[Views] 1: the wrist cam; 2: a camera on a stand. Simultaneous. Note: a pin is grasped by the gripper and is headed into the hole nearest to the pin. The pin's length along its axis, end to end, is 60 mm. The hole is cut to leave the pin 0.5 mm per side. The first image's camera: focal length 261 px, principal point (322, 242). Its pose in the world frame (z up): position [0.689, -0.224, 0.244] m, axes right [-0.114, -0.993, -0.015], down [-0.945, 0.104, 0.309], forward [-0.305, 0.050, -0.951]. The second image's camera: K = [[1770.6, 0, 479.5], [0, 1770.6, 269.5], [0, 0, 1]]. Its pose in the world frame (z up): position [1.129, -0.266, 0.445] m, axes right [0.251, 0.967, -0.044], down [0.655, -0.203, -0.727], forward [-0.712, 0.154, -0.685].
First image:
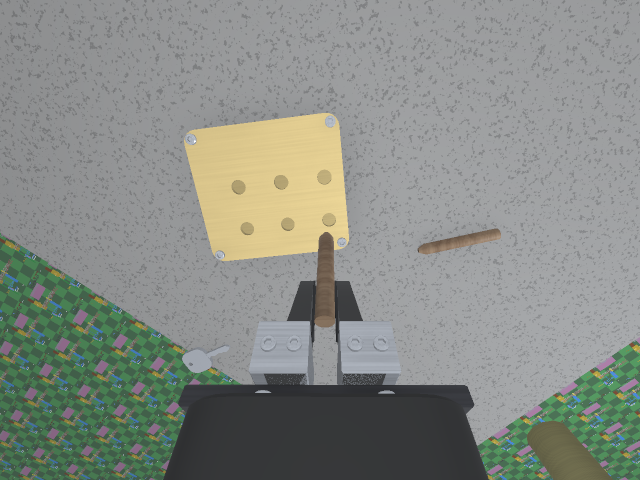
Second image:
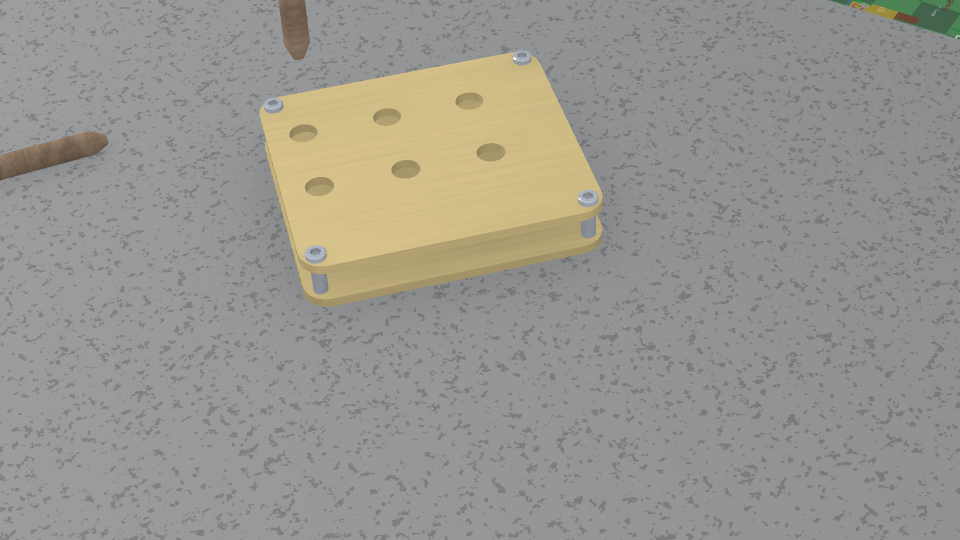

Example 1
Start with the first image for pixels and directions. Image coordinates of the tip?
(326, 234)
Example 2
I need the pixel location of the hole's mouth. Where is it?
(329, 219)
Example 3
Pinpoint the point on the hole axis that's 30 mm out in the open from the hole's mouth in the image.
(329, 231)
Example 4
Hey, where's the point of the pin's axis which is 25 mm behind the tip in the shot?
(325, 263)
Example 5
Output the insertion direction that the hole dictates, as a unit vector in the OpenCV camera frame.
[0.02, -0.31, 0.95]
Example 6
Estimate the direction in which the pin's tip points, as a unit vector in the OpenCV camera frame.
[0.02, -0.63, 0.77]
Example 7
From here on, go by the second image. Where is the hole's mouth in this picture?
(303, 133)
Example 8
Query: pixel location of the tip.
(298, 58)
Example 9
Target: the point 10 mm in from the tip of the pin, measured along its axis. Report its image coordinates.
(295, 29)
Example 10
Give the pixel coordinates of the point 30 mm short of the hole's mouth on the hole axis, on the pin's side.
(293, 63)
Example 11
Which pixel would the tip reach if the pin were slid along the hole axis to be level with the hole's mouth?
(308, 129)
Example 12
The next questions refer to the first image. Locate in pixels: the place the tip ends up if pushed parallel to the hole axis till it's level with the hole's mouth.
(326, 222)
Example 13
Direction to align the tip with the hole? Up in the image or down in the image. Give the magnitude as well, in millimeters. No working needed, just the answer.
2 mm up
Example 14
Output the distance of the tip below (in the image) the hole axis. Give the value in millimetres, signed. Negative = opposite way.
+2
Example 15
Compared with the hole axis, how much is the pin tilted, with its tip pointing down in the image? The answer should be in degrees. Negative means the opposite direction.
-21
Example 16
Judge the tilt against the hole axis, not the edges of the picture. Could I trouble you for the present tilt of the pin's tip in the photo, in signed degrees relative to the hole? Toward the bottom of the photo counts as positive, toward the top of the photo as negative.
-21°
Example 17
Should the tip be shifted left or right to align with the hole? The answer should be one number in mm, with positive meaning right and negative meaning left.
+2
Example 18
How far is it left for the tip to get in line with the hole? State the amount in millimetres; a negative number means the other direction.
-2
